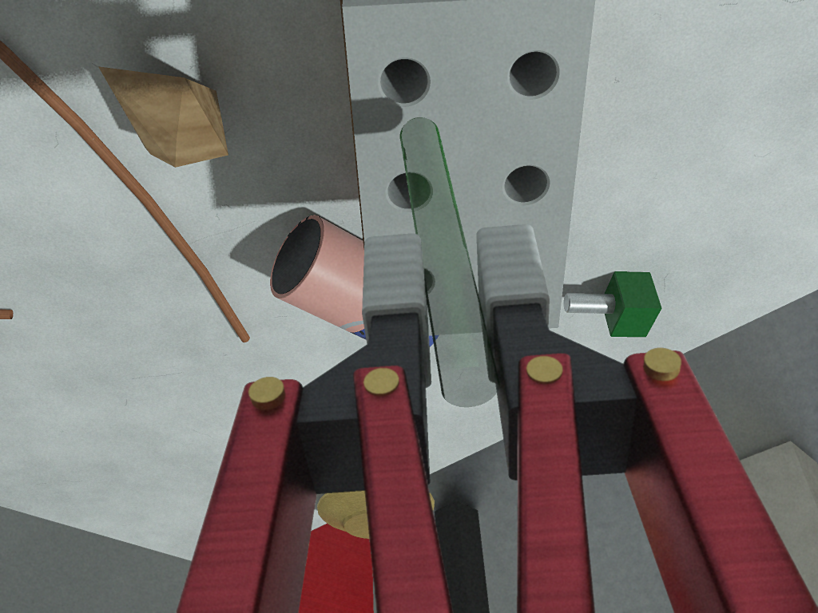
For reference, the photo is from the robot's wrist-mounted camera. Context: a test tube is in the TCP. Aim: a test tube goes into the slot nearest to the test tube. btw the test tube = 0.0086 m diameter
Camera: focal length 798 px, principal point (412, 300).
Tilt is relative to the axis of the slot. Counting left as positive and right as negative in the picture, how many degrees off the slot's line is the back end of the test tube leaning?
-2°
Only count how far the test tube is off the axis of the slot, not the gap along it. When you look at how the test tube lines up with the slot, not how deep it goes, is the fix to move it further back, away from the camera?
No
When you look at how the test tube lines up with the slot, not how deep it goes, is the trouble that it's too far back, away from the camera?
Yes
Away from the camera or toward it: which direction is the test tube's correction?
Toward the camera.
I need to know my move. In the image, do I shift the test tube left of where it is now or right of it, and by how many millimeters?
Left of it, 2.1 mm
